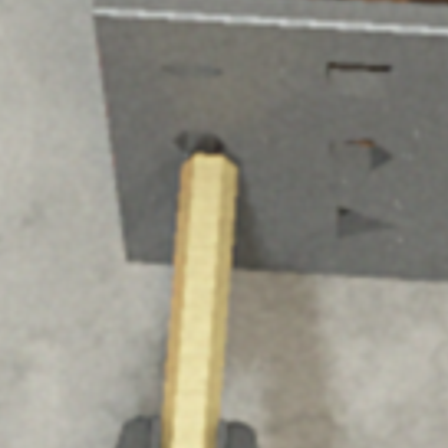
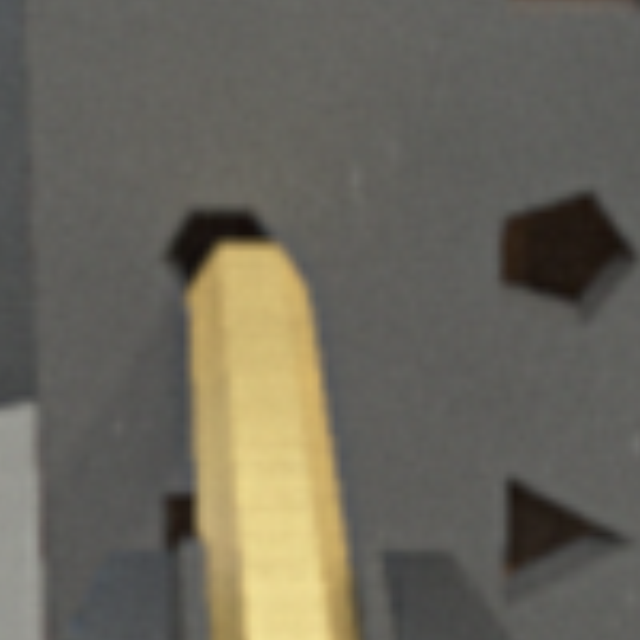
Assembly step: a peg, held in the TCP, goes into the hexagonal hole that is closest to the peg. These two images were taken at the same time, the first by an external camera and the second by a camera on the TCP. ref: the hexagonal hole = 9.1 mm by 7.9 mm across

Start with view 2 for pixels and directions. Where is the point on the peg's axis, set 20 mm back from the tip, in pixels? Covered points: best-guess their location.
(259, 409)
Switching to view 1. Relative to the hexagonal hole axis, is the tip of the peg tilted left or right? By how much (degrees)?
2° left
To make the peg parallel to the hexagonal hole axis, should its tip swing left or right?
Right
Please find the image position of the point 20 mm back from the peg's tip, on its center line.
(201, 278)
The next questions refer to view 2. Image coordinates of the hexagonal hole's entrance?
(221, 261)
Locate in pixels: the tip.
(248, 289)
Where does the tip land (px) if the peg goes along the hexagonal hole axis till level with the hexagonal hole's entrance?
(247, 277)
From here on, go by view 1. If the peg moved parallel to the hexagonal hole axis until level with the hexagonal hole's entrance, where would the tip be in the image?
(211, 149)
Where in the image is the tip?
(209, 164)
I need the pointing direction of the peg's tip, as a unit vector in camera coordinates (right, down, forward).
[0.06, -0.86, 0.51]
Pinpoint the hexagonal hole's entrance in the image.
(198, 145)
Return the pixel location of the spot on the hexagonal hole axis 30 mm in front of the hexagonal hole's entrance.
(180, 313)
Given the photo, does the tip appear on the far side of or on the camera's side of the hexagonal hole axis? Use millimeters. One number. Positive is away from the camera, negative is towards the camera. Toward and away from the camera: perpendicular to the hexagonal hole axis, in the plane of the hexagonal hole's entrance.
1.1
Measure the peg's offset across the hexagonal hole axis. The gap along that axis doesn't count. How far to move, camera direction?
1.1 mm toward the camera.
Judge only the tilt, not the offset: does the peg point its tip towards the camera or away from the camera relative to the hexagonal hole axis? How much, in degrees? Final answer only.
2° towards
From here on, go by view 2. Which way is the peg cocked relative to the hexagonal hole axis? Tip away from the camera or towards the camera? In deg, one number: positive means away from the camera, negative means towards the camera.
-2
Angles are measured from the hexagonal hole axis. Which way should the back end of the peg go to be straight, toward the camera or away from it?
Toward the camera, by 2°.
